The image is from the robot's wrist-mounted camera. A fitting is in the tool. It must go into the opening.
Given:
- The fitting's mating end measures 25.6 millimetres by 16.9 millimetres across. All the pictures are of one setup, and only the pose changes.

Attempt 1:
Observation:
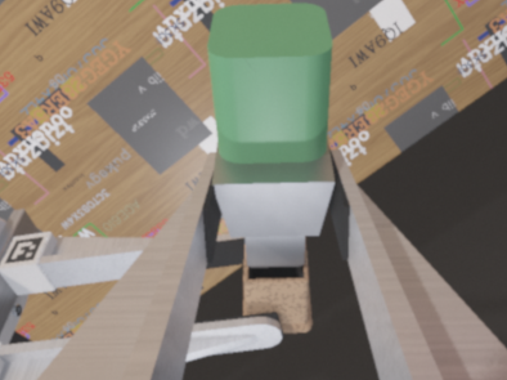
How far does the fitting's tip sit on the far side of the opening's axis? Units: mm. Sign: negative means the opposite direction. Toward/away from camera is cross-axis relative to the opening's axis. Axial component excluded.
0.0
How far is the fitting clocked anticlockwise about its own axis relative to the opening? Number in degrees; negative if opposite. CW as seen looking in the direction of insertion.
0
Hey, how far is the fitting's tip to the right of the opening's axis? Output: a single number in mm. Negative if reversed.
0.0
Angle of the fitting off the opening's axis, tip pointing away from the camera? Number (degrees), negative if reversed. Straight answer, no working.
0
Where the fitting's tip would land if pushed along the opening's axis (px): [275, 246]

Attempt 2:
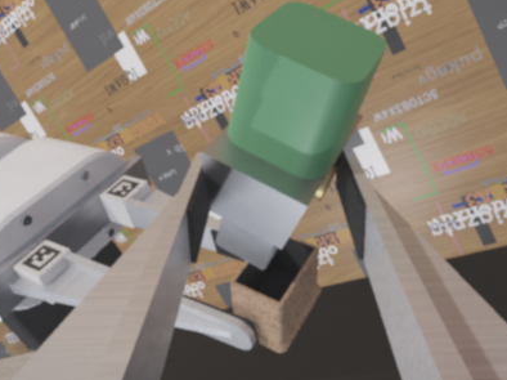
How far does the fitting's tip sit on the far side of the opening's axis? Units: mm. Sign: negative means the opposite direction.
-0.9
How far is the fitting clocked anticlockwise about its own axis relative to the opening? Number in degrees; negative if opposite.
4
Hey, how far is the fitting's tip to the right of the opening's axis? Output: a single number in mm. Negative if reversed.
-5.8
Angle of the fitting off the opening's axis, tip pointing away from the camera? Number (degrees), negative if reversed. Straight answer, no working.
4
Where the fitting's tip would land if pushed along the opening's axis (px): [258, 267]

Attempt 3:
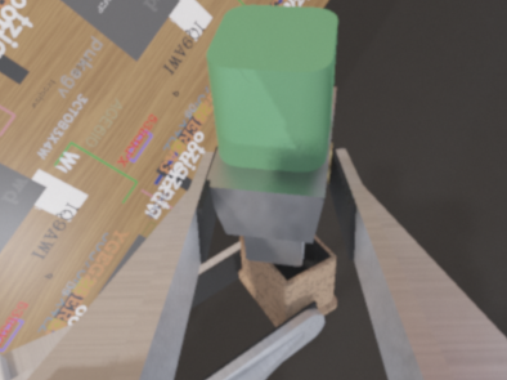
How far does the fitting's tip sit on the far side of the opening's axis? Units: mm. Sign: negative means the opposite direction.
0.6
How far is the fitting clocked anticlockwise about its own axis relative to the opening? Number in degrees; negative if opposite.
-42
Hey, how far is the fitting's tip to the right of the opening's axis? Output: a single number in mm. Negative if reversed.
-2.0
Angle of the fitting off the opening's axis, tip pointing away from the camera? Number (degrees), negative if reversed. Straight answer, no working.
4
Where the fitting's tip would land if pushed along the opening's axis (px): [280, 241]

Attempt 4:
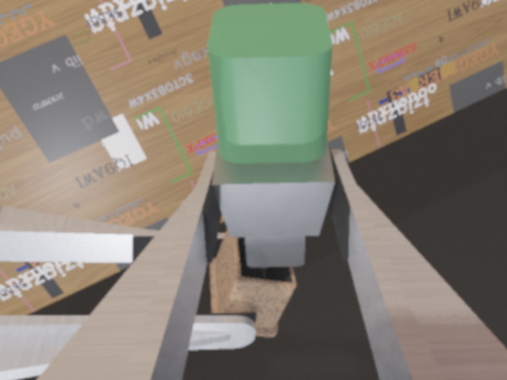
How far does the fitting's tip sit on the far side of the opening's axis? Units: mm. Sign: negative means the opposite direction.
-3.1
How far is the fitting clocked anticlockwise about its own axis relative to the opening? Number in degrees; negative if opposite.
-7
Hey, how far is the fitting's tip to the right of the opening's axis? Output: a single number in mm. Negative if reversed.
2.2
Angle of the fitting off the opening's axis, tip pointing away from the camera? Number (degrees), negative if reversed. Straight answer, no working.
10
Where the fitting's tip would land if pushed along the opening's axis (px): [266, 258]

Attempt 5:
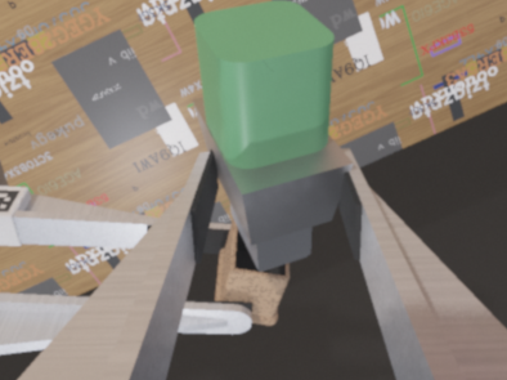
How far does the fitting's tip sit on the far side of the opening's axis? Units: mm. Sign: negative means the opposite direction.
-9.4
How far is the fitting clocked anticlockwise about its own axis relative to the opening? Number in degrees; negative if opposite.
21
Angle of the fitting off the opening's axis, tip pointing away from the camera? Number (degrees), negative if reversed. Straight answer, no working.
4
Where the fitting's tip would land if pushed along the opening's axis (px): [260, 264]

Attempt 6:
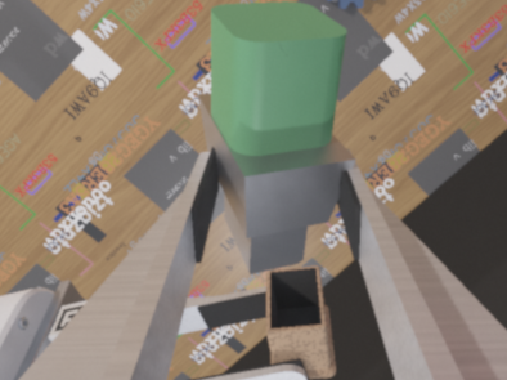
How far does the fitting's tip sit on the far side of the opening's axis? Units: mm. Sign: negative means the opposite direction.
-3.8
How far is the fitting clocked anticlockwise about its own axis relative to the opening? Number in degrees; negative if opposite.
21
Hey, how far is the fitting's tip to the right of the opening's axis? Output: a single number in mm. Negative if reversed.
-7.6
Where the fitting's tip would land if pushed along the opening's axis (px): [274, 308]

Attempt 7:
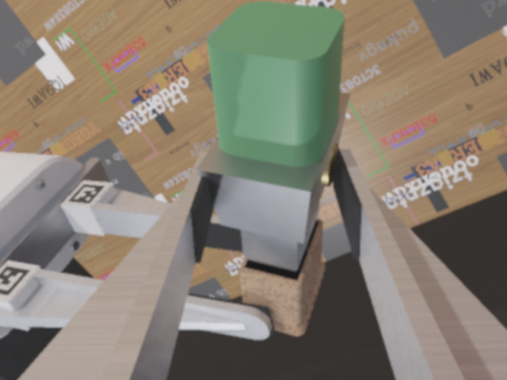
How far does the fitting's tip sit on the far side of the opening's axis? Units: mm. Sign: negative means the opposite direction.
0.0
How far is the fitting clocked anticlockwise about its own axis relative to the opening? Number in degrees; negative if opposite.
0
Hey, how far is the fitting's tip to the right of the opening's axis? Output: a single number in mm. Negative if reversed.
0.0
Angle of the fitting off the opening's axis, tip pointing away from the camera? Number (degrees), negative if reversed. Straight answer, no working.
0
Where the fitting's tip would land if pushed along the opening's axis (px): [283, 243]

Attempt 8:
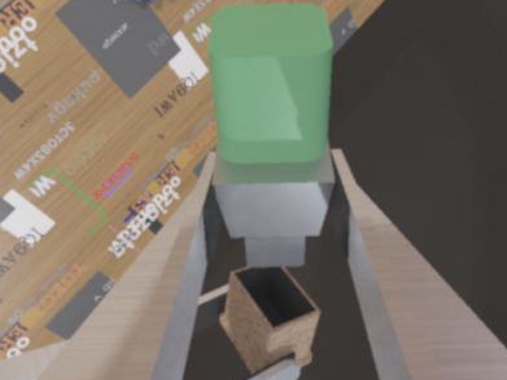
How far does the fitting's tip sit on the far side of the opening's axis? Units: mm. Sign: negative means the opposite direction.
0.1
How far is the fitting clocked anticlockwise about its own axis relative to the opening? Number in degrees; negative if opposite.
-31
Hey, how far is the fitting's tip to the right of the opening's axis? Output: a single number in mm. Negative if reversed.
-3.1
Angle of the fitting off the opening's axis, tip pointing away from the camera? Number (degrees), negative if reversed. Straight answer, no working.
8
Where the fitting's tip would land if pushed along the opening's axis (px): [265, 289]
